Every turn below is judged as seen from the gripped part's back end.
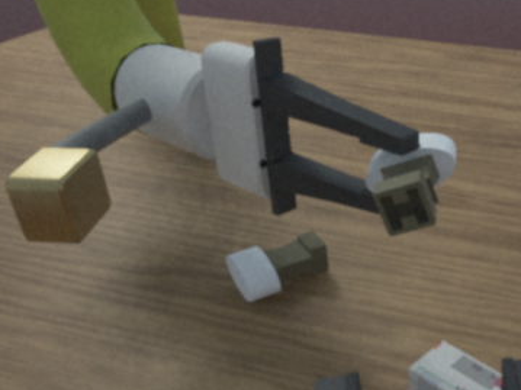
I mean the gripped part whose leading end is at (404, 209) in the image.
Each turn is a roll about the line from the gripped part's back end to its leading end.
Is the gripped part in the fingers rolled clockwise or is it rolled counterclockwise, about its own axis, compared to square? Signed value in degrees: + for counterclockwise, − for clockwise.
-19
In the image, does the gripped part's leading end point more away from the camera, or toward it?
Toward
